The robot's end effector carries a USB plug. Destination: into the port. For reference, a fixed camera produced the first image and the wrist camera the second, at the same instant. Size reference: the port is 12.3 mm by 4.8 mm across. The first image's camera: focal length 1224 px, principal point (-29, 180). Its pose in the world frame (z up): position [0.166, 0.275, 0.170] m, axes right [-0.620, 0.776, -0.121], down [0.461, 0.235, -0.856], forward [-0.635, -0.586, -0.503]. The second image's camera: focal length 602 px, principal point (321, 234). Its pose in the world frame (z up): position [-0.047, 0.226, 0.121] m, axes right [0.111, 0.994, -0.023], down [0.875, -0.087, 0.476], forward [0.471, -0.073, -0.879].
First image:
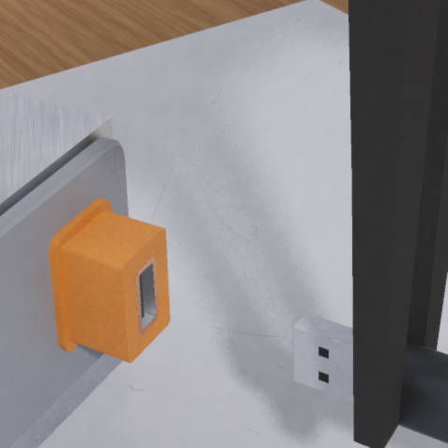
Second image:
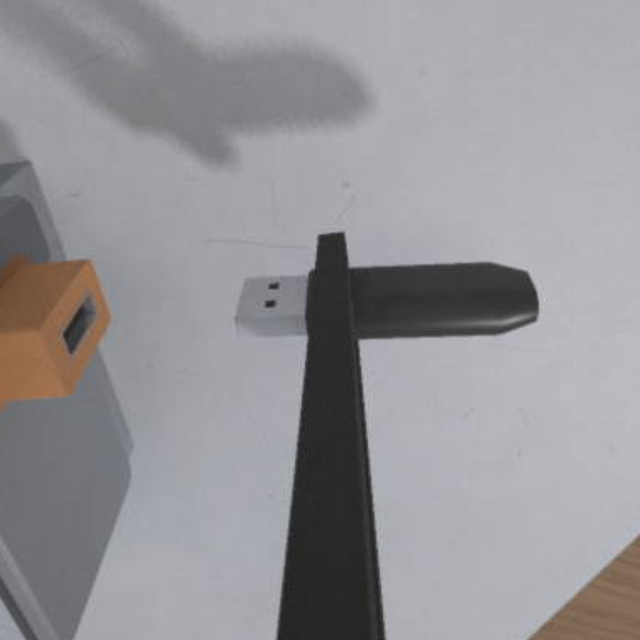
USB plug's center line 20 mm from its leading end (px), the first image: (413, 386)
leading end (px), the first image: (298, 346)
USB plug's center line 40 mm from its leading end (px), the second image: (472, 298)
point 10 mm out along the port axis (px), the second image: (133, 319)
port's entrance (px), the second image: (79, 323)
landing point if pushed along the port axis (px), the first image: (149, 296)
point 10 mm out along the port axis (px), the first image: (195, 312)
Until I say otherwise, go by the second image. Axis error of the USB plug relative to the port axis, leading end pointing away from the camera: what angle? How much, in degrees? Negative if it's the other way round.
-1
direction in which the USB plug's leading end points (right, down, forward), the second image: [-1.00, 0.04, 0.07]
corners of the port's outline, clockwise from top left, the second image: (88, 293), (95, 314), (70, 356), (61, 334)
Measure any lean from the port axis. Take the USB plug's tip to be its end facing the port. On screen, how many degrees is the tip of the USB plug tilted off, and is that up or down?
2°, up
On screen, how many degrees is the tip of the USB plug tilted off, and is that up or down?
2°, up
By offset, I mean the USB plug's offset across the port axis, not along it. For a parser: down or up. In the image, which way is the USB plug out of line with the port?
up
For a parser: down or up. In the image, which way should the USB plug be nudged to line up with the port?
down
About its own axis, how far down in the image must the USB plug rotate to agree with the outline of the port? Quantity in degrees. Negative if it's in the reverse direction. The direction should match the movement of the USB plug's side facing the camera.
-1
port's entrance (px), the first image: (147, 295)
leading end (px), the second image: (241, 306)
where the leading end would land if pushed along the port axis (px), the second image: (79, 319)
